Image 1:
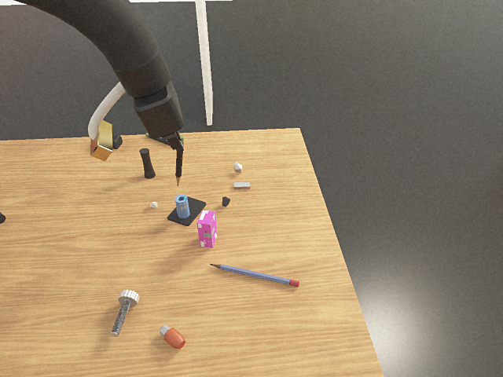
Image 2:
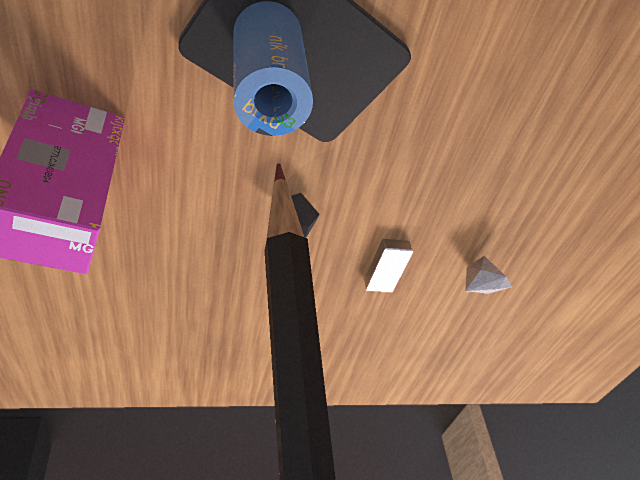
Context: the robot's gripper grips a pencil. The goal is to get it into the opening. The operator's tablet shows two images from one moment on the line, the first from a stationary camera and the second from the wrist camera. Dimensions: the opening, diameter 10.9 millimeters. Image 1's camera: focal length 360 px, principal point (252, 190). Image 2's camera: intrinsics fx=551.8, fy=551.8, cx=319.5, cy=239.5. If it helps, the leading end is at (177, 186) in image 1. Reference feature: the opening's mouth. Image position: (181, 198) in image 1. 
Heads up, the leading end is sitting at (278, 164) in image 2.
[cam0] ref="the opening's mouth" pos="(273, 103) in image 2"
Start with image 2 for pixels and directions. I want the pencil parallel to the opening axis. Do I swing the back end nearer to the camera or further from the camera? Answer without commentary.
nearer
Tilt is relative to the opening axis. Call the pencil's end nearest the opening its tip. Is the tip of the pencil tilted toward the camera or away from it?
toward
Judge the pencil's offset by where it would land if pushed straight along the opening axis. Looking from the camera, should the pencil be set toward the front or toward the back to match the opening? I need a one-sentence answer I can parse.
It should be set toward the back.
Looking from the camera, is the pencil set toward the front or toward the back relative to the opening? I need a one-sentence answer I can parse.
It is set toward the front.
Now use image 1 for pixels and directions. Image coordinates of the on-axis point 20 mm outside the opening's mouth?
(179, 190)
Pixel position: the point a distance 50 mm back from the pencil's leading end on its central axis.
(179, 162)
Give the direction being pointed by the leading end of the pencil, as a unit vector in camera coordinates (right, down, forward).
[-0.17, 0.78, 0.60]
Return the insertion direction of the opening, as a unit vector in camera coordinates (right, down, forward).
[0.00, 0.76, 0.65]
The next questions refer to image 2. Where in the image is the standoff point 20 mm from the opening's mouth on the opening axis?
(277, 147)
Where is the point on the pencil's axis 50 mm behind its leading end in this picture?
(296, 359)
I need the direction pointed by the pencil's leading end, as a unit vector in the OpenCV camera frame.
[-0.11, -0.84, 0.53]
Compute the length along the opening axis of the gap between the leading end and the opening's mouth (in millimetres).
29.2 mm
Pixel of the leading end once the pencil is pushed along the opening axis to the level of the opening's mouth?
(272, 97)
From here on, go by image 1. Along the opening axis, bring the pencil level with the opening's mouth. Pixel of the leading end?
(180, 198)
